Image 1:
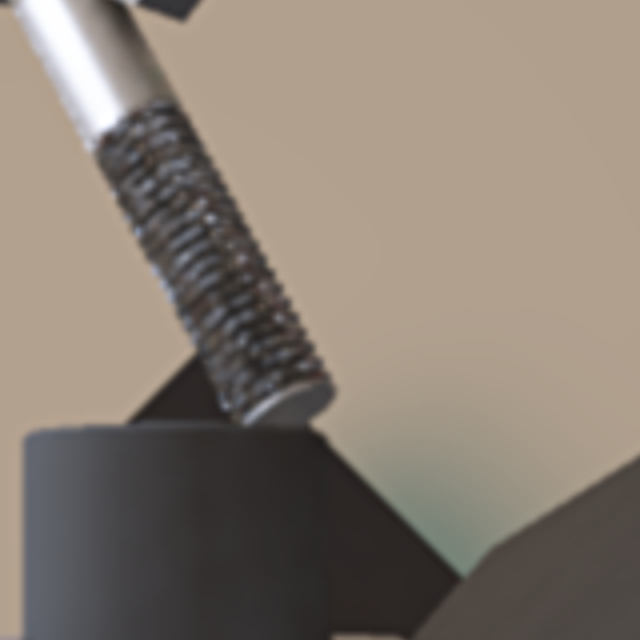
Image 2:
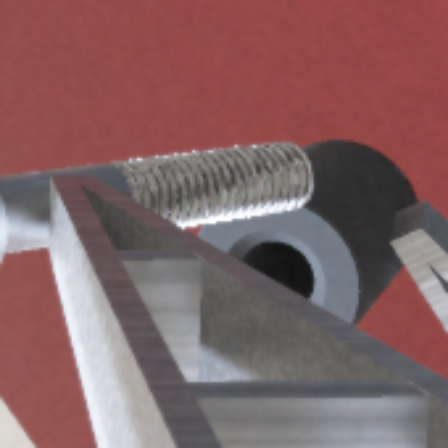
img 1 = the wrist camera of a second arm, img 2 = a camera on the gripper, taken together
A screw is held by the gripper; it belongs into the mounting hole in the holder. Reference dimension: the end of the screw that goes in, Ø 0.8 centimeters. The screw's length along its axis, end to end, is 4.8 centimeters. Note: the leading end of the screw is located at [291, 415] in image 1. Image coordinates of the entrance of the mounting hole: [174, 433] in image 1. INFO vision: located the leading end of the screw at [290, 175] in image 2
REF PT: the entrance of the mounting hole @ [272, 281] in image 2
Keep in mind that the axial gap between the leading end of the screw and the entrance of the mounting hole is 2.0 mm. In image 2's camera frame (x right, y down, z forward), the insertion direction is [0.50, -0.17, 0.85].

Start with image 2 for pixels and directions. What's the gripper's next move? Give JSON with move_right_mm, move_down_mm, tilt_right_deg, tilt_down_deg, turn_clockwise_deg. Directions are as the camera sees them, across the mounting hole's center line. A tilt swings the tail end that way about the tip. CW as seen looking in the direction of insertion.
{"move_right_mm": -1.9, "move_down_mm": 13.4, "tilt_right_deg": 31, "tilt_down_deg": 1, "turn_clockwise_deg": 0}
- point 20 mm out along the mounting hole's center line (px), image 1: [174, 136]
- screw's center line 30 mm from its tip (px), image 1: [111, 82]
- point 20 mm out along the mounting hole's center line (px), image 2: [218, 333]
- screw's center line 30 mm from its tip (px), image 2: [74, 204]
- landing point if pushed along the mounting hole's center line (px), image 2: [295, 171]
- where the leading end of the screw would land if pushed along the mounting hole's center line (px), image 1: [291, 443]
